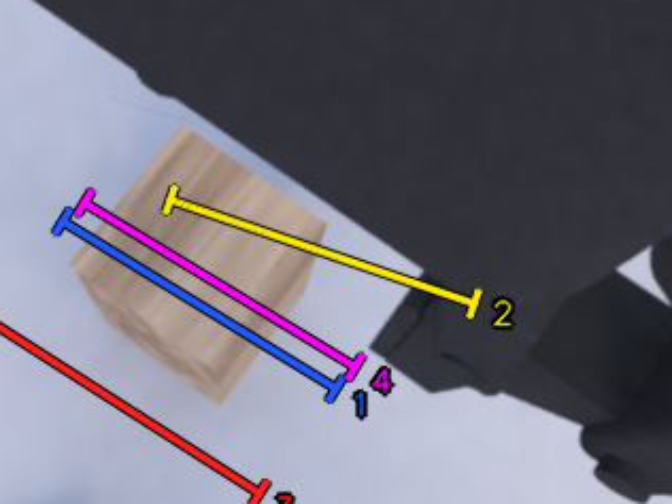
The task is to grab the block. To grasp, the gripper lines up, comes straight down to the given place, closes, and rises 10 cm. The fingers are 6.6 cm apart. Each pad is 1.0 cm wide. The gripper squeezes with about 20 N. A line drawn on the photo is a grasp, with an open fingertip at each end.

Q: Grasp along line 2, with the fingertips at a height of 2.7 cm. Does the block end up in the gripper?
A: No
